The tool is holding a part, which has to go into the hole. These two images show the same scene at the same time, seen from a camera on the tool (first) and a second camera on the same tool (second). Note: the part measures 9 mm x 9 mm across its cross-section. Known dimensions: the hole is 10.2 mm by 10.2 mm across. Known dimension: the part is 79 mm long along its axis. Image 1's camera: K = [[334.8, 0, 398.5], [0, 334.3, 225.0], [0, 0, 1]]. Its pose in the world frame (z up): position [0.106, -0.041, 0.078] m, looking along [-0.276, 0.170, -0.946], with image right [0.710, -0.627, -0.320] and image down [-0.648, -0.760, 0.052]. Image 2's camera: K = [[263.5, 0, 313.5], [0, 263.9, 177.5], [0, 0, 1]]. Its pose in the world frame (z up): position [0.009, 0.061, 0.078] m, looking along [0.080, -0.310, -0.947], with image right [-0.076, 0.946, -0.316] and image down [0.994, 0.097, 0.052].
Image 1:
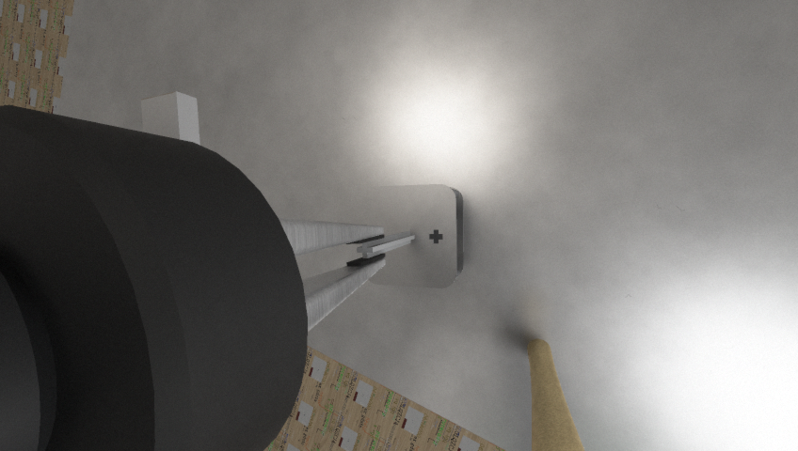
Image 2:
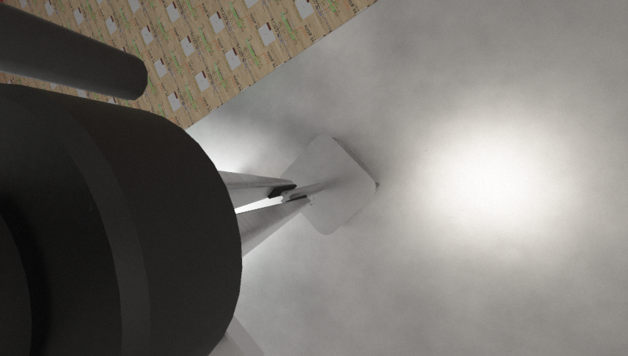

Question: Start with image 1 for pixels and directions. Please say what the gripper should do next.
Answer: Turn the part 2° clockwise, as seen from its tail end. Shift the part 6.1 mm down in the image and 18.4 mm towards the camera. Then push it straight in.
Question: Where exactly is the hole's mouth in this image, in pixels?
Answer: (435,236)
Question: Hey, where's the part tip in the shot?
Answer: (408,237)
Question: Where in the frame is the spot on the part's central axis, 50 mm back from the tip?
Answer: (384,244)
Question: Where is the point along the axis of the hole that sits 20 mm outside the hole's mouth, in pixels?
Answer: (429,239)
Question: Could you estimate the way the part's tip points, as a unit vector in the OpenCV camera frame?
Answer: [0.32, -0.05, 0.95]
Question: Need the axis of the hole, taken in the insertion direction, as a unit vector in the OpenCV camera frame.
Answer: [0.32, -0.05, 0.95]
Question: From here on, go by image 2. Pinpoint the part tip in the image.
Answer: (321,187)
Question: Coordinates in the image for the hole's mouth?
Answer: (309,200)
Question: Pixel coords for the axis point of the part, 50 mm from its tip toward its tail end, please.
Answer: (302,192)
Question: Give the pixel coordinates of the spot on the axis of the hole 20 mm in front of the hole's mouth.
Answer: (302,203)
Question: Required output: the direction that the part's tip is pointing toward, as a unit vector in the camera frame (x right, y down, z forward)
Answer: [0.32, -0.05, 0.95]
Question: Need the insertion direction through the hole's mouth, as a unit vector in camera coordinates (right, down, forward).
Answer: [0.32, -0.05, 0.95]
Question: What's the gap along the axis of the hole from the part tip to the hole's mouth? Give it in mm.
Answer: Can't tell exactly at this size: about 0 to 16 mm. A closer look would settle it.
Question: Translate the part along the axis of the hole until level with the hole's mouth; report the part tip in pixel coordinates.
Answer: (322,186)
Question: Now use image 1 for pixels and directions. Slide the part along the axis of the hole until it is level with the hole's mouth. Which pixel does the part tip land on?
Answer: (410,236)
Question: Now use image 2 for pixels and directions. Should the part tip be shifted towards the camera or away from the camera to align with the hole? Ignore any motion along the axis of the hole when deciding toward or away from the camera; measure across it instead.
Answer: away
